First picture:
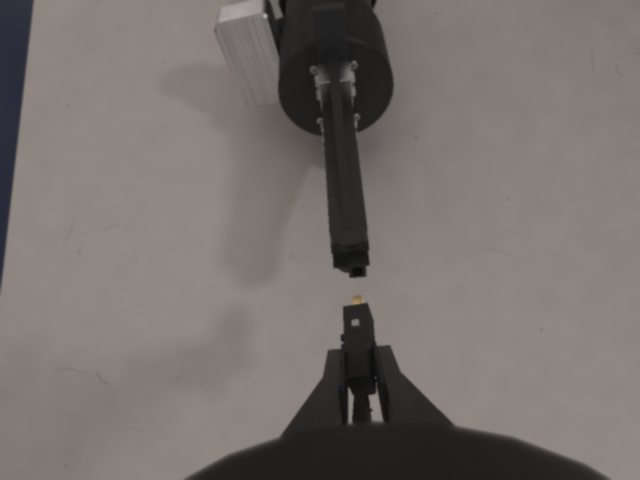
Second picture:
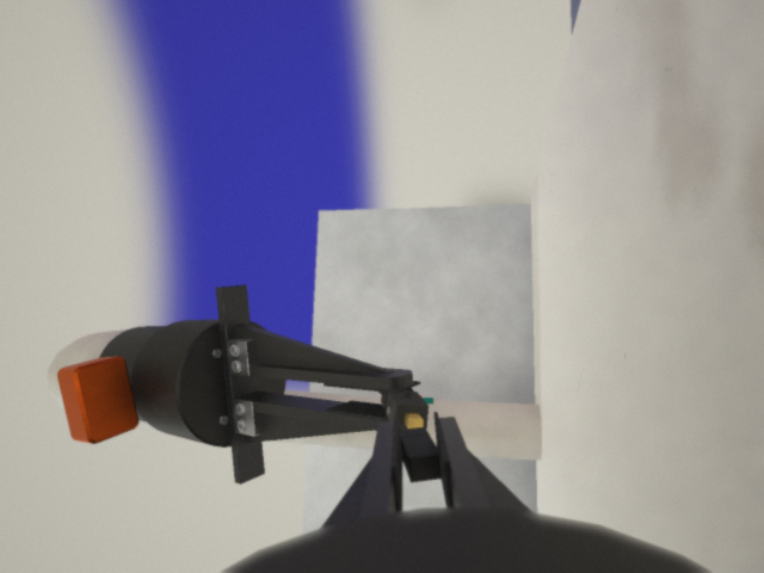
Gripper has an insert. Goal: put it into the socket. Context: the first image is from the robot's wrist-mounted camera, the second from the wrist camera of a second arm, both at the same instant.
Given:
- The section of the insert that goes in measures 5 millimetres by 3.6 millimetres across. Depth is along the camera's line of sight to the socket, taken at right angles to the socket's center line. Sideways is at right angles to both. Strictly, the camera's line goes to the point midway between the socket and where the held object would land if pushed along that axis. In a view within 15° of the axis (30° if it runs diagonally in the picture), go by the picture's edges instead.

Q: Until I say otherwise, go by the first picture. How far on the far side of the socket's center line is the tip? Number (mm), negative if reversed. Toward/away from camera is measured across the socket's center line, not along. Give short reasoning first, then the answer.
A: The first picture: tip at [358, 299], socket at [357, 271]
The second picture: tip at [416, 424], socket at [412, 439]
Let g be the gap along the axis, d the offset away from the first picture's camera, and s the offset to the right in the first picture
s ≈ -0.9 mm
In the first picture it looks 10.8 mm out along the axis: 0.78 g + 0.63 d = 10.8
In the second picture it looks 3.1 mm across the axis (right is positive): 0.94 d - 0.35 s = 3.1
Solving: g = 11.5 mm, d = 3.0 mm
=> 3.0

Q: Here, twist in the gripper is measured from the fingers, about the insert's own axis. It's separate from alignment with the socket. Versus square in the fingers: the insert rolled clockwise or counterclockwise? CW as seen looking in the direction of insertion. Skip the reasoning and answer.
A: Counterclockwise

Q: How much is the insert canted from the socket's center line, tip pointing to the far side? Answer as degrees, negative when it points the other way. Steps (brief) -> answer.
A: Tip at [358, 299]
30 mm back along its center line: [360, 370]
If it were straight, that would be at [365, 372]
The difference has a component of 2.4 px to the near side
At about 1.38 px/mm, that's 2.4 / 1.38 = 1.7 mm
Its back end leans asin(1.7 / 30) = 3° that way, so its tip points to the far side
=> 3

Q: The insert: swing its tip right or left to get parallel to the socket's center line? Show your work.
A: Tip at [358, 299]
30 mm back along its center line: [360, 370]
If it were straight, that would be at [365, 372]
The difference has a component of 4.0 px left
At about 2.98 px/mm, that's 4.0 / 2.98 = 1.3 mm
Its back end leans asin(1.3 / 30) = 2° that way, so its tip points right
=> Left

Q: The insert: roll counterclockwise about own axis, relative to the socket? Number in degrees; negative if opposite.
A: 10

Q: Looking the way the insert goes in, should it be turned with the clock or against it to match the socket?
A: With it

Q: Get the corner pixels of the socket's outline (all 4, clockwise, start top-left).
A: [351, 267], [362, 266], [363, 275], [352, 276]

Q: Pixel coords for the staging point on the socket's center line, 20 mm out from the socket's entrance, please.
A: [361, 313]

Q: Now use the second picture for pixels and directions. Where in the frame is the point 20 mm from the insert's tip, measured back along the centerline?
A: [404, 407]

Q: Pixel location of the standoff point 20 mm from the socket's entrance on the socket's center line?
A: [403, 421]

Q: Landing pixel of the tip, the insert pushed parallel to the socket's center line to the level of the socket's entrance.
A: [421, 435]

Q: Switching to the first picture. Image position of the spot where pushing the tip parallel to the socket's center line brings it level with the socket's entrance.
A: [355, 276]
